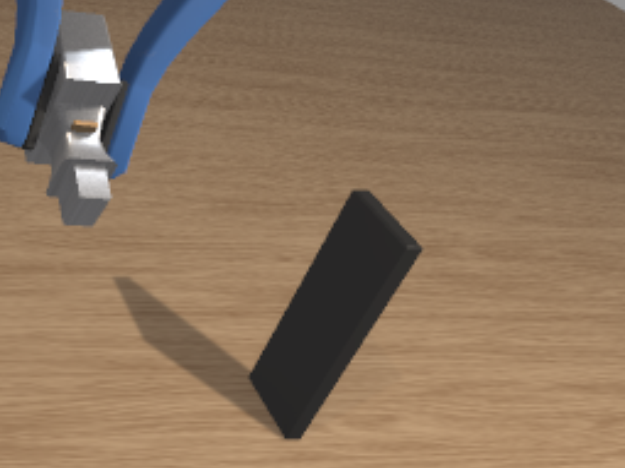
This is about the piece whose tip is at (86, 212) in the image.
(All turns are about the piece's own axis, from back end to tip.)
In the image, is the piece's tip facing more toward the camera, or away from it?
toward
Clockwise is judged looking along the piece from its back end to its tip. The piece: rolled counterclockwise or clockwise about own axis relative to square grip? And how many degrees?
19 degrees clockwise
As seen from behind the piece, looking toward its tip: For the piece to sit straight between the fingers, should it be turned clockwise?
no
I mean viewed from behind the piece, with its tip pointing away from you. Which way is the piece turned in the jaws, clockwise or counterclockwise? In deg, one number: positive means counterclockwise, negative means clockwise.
-19
